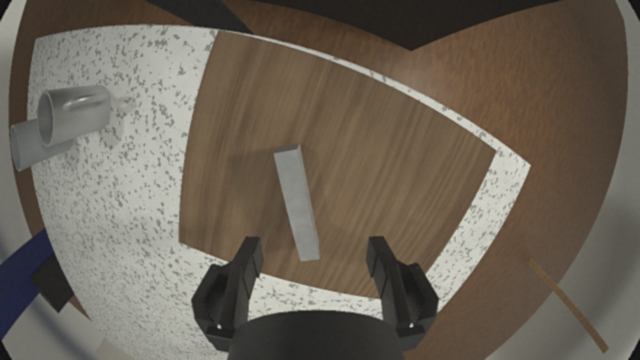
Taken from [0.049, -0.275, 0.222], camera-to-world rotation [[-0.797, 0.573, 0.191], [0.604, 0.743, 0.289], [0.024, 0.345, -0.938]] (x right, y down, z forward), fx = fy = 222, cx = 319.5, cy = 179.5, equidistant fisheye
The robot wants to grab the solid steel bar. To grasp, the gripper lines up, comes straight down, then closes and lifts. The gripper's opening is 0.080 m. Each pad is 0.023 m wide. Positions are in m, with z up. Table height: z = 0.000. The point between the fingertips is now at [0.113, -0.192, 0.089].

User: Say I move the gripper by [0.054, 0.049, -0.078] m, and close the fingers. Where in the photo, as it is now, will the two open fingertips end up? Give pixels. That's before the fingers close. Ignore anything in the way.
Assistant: [271, 255] and [337, 256]

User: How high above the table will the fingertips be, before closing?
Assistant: 0.011 m

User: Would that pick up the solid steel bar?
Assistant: No

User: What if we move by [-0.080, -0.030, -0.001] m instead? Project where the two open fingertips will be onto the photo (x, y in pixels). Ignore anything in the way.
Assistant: [323, 154] and [437, 157]

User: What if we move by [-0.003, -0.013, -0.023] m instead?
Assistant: [259, 220] and [356, 220]
